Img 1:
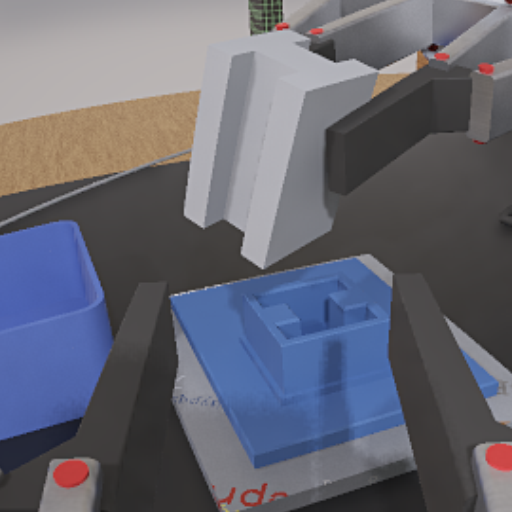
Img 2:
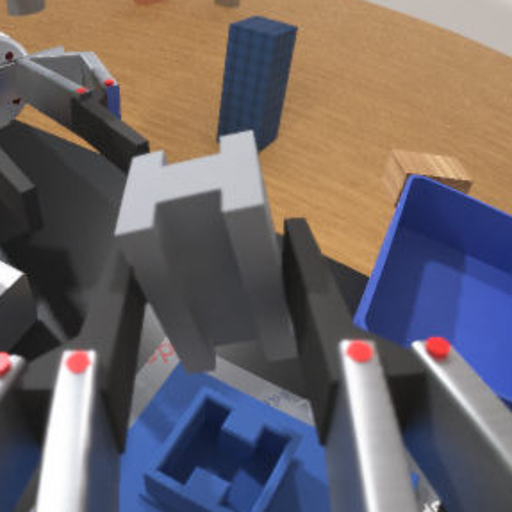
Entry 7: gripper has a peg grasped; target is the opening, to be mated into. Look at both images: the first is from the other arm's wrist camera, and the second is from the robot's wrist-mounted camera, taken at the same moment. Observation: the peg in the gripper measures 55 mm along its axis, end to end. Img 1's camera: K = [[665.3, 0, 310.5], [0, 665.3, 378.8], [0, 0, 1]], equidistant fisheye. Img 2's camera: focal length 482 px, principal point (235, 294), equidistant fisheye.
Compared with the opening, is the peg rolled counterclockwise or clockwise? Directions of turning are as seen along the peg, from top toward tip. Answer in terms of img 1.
Counterclockwise
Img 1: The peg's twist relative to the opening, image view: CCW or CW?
CCW
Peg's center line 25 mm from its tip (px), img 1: (273, 152)
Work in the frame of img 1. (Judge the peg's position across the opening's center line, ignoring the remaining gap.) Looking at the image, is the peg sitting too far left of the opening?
Yes
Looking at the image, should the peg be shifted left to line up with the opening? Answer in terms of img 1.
No
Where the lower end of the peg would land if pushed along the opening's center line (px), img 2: (225, 390)
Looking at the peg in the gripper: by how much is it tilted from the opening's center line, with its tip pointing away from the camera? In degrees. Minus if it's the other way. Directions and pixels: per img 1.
13.5
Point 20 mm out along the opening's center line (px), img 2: (232, 430)
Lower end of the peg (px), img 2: (238, 323)
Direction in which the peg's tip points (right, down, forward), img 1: [-0.22, 0.65, 0.72]
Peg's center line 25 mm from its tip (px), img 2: (219, 266)
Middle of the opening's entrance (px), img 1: (315, 304)
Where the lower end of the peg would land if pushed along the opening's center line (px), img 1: (265, 335)
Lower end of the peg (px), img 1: (258, 222)
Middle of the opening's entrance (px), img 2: (226, 455)
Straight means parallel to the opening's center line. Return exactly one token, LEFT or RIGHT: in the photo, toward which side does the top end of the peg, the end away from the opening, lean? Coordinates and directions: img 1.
RIGHT
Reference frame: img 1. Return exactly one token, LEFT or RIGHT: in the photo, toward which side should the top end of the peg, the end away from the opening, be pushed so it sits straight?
LEFT
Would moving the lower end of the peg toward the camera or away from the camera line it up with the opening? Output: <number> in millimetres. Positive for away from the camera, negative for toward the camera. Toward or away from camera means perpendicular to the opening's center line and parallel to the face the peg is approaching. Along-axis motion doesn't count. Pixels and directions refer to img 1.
20.1
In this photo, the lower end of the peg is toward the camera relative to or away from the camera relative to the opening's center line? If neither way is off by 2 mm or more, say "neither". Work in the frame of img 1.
Toward
